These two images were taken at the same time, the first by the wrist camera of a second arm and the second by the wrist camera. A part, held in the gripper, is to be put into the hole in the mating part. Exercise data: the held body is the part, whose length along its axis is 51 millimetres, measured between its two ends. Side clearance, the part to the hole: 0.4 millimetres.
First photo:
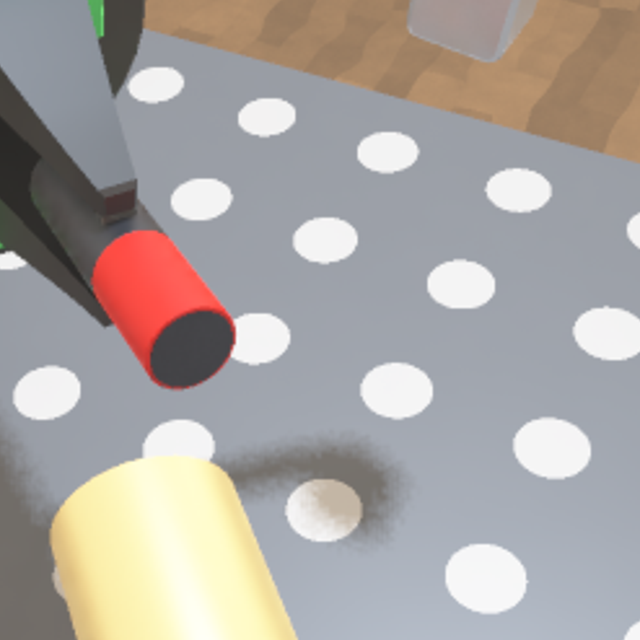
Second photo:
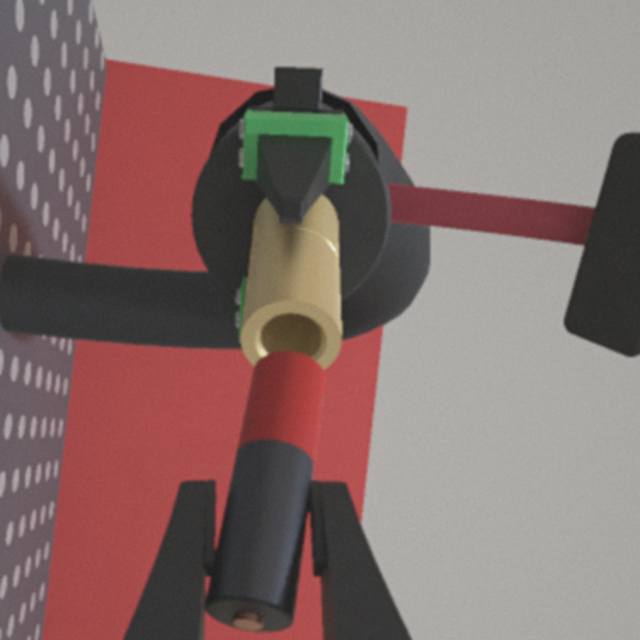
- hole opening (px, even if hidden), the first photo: (144, 521)
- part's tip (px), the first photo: (192, 350)
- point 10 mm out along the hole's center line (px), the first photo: (123, 461)
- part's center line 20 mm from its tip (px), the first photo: (137, 275)
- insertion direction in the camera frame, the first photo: [0.29, 0.78, -0.56]
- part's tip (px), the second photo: (289, 374)
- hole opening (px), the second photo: (290, 341)
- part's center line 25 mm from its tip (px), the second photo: (271, 481)
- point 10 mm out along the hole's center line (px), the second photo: (289, 369)
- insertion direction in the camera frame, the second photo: [0.06, -0.73, 0.68]
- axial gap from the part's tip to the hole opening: 28 mm
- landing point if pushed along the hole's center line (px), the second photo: (293, 290)
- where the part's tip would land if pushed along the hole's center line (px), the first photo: (254, 496)
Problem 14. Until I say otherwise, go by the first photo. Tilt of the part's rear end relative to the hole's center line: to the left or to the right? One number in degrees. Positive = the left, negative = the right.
9
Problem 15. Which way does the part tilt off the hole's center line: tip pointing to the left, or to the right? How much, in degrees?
right, 9 deg
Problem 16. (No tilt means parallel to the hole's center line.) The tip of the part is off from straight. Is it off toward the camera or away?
toward
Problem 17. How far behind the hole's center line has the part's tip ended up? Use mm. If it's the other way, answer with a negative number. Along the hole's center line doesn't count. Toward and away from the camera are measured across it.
4
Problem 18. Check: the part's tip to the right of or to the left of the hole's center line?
right
